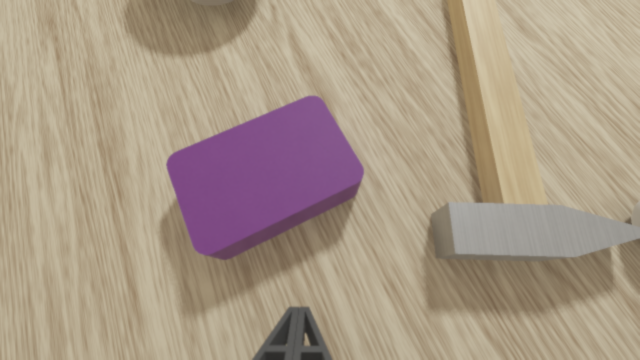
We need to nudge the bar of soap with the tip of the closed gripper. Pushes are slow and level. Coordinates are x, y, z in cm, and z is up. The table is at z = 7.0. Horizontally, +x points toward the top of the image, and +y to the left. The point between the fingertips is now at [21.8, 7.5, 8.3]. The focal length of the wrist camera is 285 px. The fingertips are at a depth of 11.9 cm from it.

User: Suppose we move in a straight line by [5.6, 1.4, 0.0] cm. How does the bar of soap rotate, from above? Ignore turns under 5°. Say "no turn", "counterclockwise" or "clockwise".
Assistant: no turn

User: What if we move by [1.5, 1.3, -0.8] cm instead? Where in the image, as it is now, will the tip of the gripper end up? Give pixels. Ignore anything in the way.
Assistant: [273, 278]
